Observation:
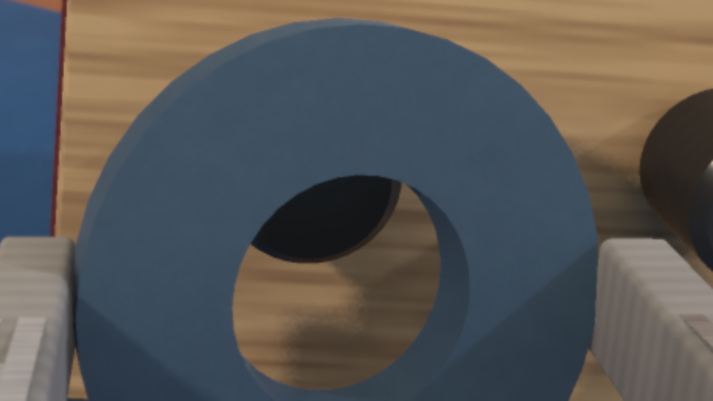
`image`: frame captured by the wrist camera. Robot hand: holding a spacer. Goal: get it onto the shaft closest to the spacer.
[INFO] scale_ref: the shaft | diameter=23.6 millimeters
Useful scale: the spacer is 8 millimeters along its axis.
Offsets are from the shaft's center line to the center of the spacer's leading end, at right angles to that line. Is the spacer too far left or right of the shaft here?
left
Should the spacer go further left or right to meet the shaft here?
right
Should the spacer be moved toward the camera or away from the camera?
toward the camera
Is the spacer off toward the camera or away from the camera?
away from the camera
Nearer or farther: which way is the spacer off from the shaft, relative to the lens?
Farther
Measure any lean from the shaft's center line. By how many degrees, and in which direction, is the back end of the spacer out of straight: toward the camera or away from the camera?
8°, toward the camera
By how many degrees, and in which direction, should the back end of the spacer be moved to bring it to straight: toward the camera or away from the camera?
8°, away from the camera
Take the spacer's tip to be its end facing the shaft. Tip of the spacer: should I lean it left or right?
Right.
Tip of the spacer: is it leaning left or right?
Left.
